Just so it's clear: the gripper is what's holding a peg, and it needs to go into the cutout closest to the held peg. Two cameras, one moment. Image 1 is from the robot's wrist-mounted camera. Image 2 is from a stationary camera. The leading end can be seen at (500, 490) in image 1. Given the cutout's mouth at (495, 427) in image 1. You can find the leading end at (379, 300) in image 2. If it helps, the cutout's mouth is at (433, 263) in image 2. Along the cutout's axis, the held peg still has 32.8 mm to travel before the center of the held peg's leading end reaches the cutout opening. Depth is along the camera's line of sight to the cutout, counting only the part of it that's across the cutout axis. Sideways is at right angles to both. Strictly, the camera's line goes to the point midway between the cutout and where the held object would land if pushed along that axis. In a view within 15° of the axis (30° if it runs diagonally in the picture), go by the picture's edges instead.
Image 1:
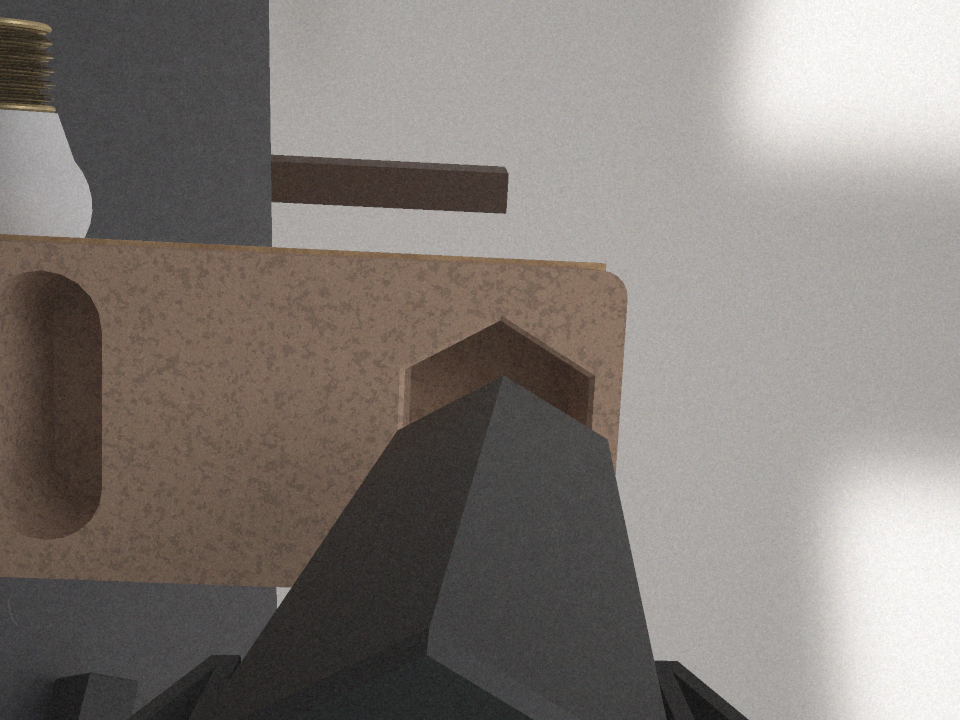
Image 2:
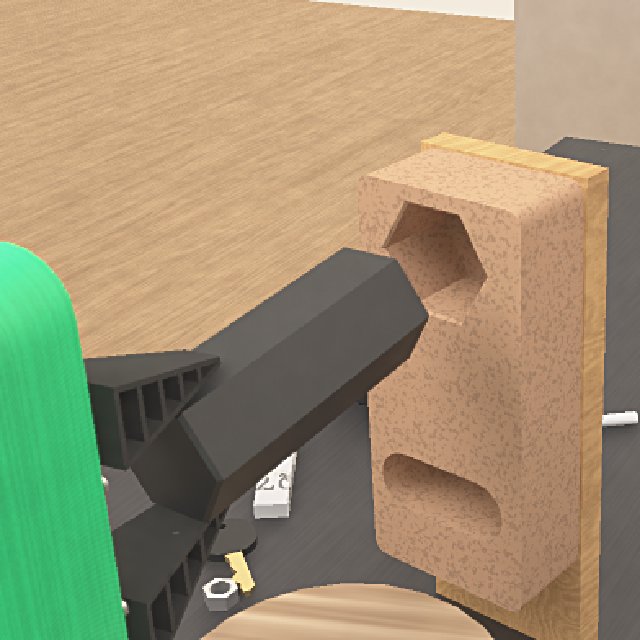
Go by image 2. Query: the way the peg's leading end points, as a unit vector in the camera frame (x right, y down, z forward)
[0.55, -0.42, 0.72]
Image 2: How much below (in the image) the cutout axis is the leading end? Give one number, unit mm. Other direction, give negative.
+2.8
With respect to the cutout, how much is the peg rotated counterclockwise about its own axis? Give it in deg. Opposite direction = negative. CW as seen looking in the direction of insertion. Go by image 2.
+1
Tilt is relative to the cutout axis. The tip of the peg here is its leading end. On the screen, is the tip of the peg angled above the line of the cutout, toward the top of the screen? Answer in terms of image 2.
Yes
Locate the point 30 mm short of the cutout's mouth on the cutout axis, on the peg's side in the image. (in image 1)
(502, 460)
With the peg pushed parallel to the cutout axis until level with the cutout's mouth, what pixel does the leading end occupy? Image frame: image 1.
(492, 449)
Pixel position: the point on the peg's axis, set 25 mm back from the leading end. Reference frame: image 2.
(329, 338)
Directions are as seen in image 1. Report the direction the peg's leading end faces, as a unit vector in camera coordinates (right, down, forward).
[0.08, -0.18, 0.98]
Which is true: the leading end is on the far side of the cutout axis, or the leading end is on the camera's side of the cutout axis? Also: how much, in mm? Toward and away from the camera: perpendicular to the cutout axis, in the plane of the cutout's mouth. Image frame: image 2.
3.8 mm to the camera's side
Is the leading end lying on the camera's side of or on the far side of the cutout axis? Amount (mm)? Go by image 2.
3.8 mm to the camera's side
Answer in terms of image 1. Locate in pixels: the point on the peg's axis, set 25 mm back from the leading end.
(490, 545)
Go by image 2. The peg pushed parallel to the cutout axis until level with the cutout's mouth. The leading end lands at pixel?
(444, 267)
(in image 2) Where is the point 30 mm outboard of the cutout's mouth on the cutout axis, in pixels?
(373, 293)
